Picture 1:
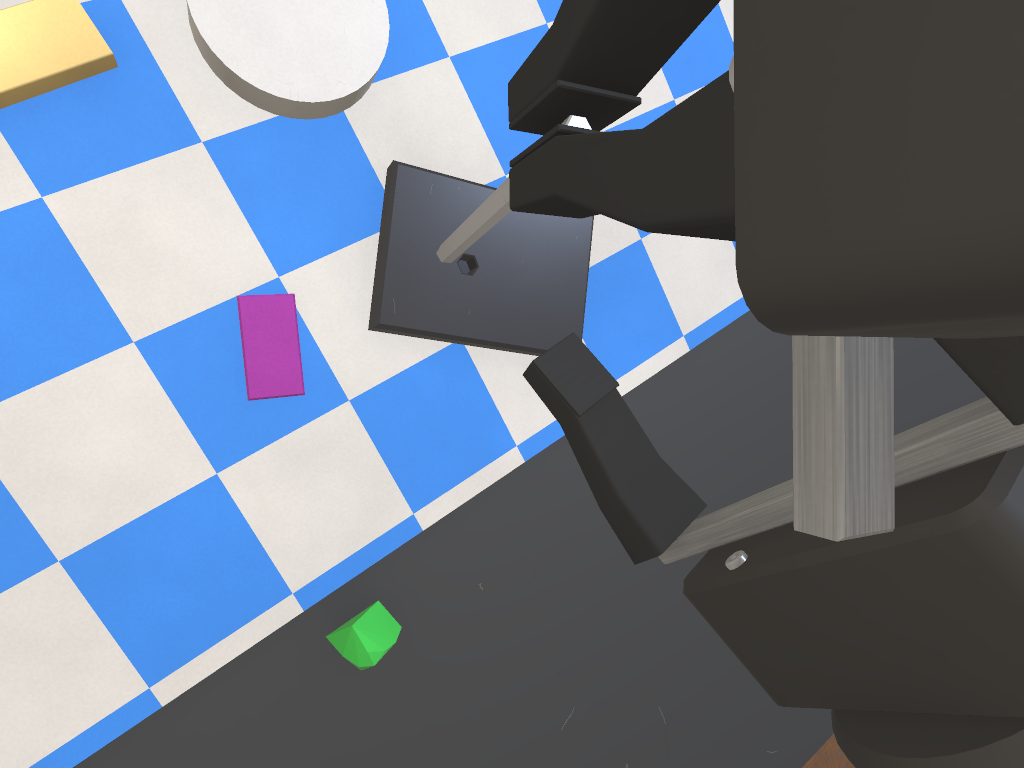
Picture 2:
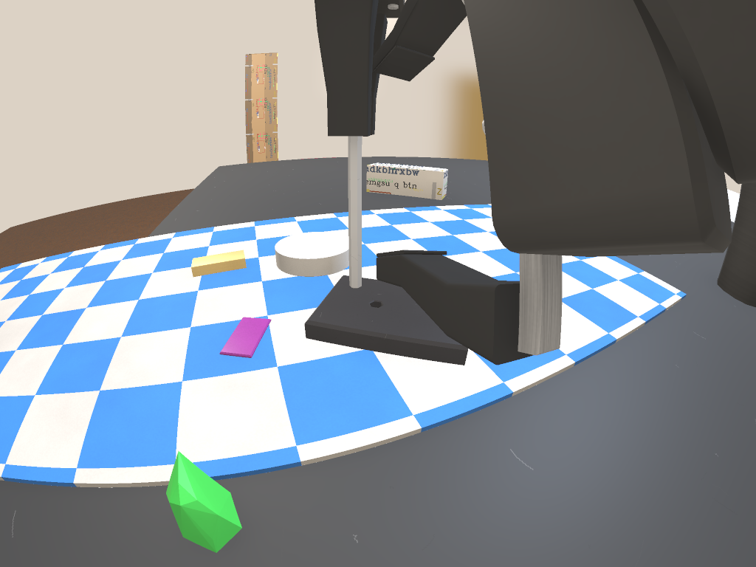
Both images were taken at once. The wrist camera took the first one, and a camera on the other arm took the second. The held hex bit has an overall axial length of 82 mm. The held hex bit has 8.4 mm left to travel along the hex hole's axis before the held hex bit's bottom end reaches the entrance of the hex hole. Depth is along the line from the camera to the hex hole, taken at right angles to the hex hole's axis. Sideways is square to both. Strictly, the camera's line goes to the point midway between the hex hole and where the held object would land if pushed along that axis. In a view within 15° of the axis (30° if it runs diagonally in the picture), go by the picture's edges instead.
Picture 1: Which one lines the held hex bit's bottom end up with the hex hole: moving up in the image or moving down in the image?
down

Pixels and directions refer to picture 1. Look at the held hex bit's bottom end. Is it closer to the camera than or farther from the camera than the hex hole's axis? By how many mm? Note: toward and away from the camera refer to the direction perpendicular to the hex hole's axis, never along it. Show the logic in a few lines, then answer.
Picture 1: tip at (445, 254), hex hole at (468, 264)
Picture 2: tip at (355, 286), hex hole at (376, 303)
Let g be the gap along the axis, d the offset away from picture 1's camera, and s the offset downward in picture 1
s ≈ -6.2 mm
In picture 1 it looks -4.6 mm out along the axis: 0.4 g + 0.92 d + 0.04 s = -4.6
In picture 2 it looks 8.2 mm out along the axis: 0.86 g + 0.22 d - 0.46 s = 8.2
Solving: g = 8.4 mm, d = -8.4 mm
Answer: closer, 8.4 mm

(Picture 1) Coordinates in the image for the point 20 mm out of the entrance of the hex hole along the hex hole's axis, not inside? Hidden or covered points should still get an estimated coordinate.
(492, 252)

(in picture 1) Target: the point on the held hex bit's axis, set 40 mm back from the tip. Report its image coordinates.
(493, 209)

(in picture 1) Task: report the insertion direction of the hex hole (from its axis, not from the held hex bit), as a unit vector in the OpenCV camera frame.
[-0.42, 0.01, 0.91]

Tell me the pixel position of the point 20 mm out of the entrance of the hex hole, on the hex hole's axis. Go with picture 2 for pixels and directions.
(377, 266)

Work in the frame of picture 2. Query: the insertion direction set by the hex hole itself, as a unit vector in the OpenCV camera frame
[-0.03, 0.90, 0.44]

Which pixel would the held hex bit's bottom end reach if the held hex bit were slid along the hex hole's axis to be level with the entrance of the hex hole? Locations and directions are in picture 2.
(355, 301)

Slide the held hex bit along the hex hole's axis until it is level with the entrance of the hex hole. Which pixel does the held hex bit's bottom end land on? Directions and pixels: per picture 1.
(437, 259)
